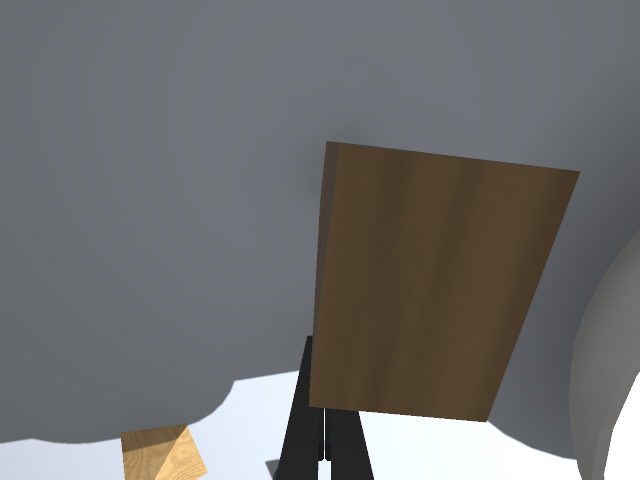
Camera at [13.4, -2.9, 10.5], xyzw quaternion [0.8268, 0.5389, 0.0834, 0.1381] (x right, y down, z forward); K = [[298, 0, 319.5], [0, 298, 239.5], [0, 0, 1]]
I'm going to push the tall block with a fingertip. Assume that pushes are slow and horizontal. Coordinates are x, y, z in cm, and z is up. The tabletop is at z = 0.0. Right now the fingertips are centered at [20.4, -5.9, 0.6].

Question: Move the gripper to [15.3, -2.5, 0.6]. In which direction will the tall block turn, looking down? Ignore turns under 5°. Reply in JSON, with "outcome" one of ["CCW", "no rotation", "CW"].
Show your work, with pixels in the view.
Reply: The push goes from [324, 343] to [357, 190].
In the view, it goes mostly up.
The center of mass is at [358, 197]. Projected to the push's height, it's at [345, 176].
The push's line passes right of the center of mass.
Pushing up, right of the center of mass, turns it counterclockwise.
Answer: {"outcome": "CCW"}
